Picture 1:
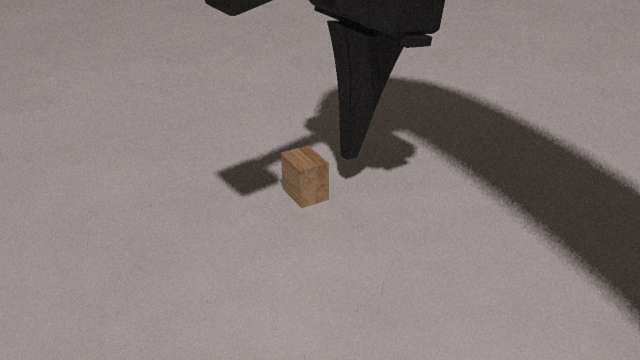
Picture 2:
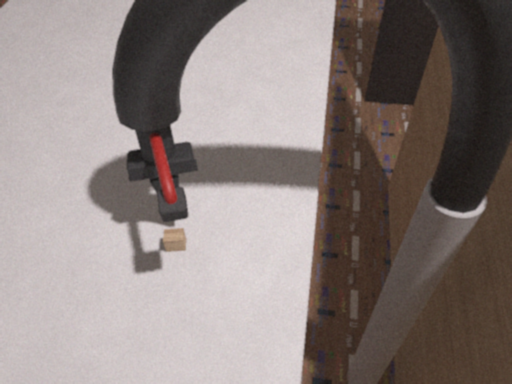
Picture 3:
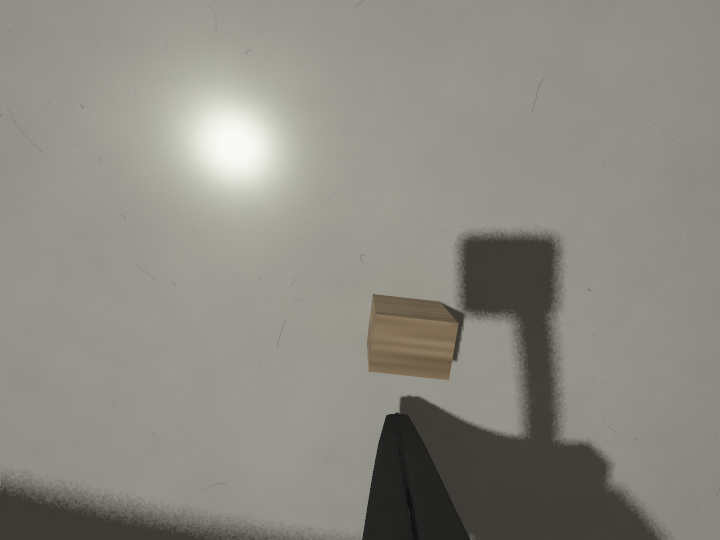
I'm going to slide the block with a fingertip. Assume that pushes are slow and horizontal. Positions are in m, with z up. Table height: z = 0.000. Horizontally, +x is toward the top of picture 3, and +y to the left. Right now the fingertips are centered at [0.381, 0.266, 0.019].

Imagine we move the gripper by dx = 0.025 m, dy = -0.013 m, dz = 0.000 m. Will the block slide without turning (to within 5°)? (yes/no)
no

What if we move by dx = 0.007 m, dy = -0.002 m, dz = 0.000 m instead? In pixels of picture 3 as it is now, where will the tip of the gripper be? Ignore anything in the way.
[401, 403]

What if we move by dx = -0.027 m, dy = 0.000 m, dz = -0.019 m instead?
[391, 451]
